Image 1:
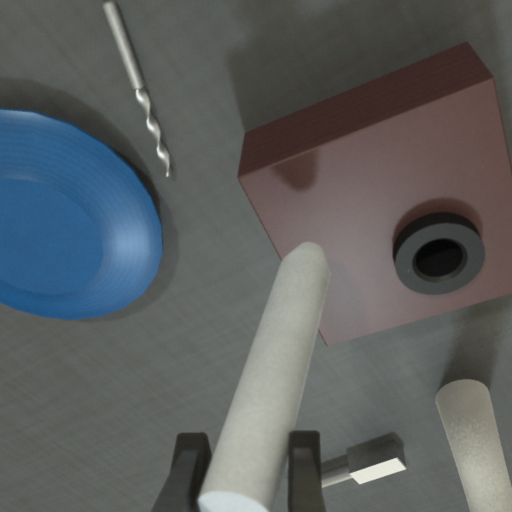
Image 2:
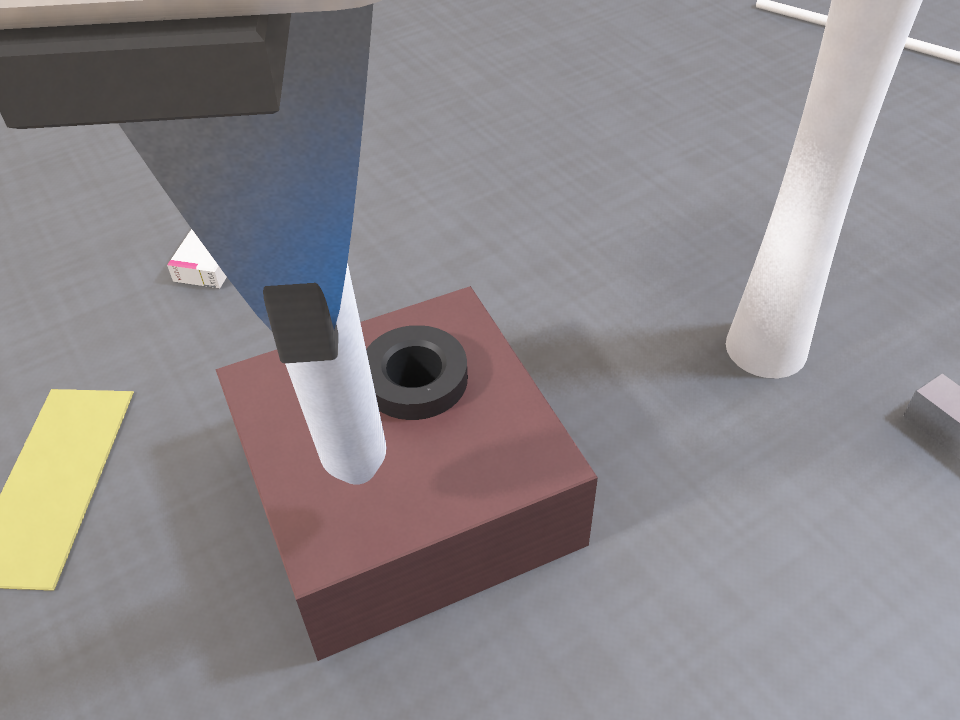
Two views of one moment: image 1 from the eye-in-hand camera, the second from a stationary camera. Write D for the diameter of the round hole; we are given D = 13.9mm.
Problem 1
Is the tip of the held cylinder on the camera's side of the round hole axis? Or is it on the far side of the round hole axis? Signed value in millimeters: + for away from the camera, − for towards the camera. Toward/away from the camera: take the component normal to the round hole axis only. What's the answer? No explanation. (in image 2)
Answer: -36.9
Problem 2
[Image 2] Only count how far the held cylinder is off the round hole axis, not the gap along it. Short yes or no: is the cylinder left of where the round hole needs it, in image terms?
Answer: Yes
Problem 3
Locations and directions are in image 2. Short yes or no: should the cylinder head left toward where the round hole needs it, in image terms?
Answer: No
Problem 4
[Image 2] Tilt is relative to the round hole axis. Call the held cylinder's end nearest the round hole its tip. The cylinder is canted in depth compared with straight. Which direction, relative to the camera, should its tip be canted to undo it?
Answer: Toward the camera
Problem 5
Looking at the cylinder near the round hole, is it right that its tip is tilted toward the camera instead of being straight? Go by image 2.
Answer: No
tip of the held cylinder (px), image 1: (310, 254)
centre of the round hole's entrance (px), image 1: (439, 260)
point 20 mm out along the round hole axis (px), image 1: (453, 304)
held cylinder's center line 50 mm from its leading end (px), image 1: (269, 392)
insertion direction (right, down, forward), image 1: [0.02, -0.65, 0.76]
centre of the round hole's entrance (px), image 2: (413, 363)
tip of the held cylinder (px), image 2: (357, 467)
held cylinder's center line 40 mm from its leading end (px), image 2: (329, 367)
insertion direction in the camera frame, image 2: [0.02, 0.67, 0.74]
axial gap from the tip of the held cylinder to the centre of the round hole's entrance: 11.2 mm
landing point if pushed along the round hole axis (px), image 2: (363, 496)
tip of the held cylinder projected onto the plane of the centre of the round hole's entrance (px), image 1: (309, 231)
